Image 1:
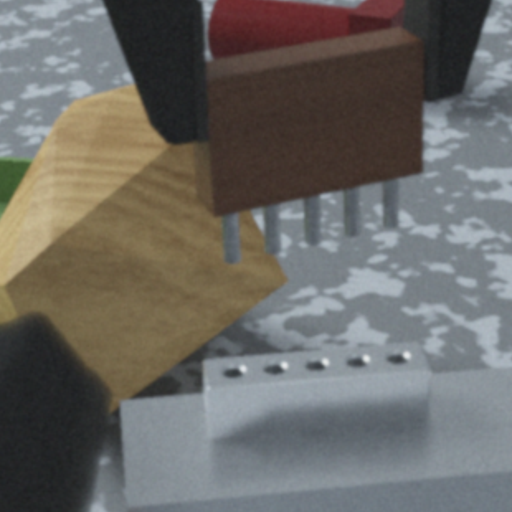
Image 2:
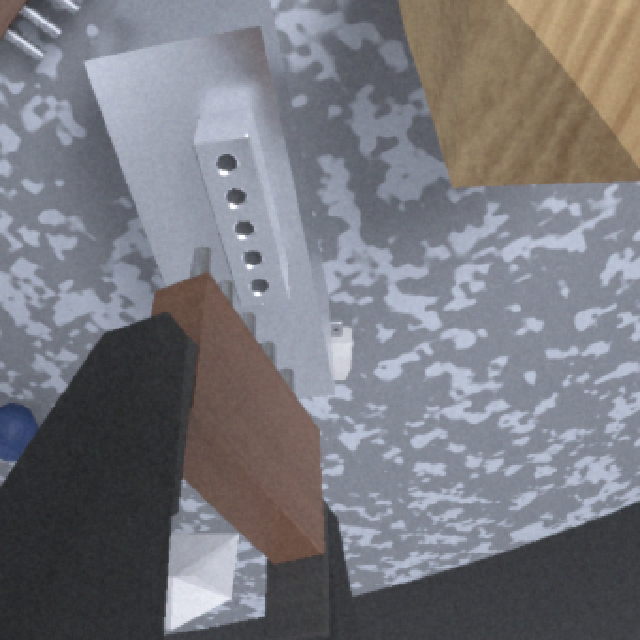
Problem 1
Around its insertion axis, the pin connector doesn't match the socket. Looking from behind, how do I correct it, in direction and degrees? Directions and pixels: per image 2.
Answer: Clockwise by 15°
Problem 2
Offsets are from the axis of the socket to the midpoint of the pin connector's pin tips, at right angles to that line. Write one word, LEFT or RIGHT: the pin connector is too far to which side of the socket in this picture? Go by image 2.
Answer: RIGHT
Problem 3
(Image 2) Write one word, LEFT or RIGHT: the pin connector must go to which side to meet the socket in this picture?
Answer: LEFT
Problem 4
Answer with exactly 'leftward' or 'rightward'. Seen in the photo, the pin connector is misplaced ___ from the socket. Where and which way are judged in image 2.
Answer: rightward
